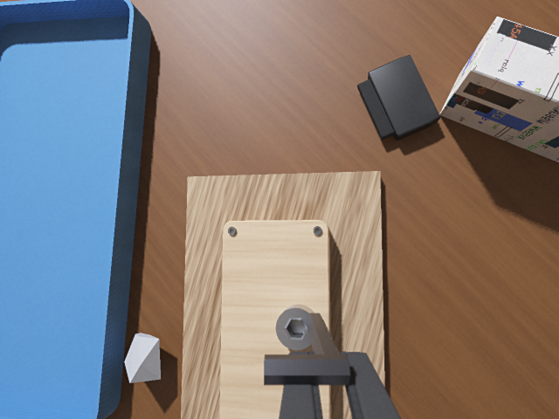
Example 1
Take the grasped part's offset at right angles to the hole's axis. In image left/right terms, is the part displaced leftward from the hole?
No
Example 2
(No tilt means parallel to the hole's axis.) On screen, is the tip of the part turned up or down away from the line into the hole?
up
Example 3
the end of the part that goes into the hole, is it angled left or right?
left
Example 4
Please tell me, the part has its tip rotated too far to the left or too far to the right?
Too far to the left.
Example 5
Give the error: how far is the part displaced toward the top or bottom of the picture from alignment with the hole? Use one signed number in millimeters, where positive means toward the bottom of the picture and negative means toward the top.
-5.0 mm
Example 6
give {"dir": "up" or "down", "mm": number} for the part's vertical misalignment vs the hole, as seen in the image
{"dir": "up", "mm": 5.0}
